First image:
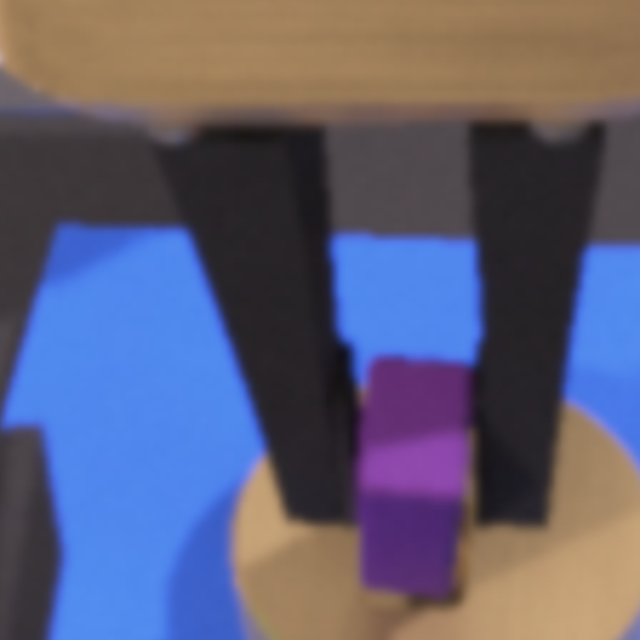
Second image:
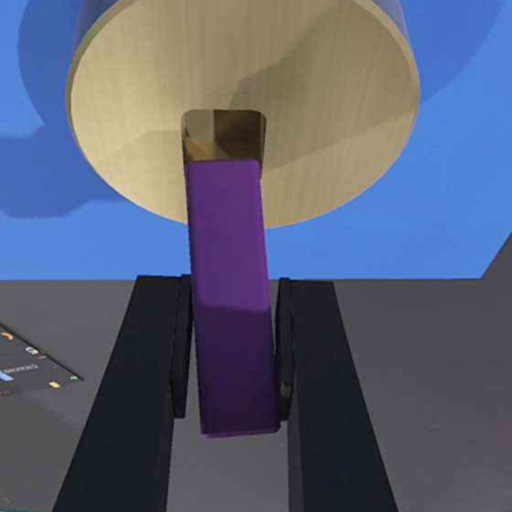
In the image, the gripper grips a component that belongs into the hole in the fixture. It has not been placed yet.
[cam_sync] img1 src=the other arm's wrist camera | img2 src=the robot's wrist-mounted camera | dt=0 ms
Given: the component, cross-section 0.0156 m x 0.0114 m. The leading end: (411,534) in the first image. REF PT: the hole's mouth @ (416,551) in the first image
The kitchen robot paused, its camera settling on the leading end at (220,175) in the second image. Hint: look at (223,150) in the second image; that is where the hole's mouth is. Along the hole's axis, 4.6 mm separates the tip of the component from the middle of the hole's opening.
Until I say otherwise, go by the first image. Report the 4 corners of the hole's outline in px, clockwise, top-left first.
(370,494), (473,498), (465,611), (356,605)
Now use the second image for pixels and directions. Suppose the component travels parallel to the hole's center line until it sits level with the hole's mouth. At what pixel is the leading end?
(220,154)
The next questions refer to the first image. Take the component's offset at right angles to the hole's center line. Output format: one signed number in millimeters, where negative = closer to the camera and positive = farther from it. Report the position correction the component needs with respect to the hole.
1
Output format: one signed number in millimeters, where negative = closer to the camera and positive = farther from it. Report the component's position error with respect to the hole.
-1
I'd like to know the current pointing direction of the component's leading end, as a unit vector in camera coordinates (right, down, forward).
[-0.03, 0.32, 0.95]
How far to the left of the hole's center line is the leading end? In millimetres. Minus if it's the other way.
1
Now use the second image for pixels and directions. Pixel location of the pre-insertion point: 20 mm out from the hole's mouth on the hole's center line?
(224,251)
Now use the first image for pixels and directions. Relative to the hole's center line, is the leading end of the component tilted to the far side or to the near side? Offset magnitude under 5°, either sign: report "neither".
Far side
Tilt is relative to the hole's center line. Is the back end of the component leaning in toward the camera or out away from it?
toward
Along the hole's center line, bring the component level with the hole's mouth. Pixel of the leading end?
(412,556)
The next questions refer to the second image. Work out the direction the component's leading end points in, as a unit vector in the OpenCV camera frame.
[-0.08, -0.98, 0.17]
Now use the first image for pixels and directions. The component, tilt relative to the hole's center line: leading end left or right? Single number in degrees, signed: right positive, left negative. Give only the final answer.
-1
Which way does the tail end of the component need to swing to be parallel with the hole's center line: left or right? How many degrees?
1° left
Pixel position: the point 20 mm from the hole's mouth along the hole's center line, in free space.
(412,448)
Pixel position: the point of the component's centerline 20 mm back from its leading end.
(413,484)
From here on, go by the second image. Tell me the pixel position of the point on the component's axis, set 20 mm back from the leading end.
(229,297)
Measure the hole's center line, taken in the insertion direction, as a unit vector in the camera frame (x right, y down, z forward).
[-0.03, -0.85, 0.52]
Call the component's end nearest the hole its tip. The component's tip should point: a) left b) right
b
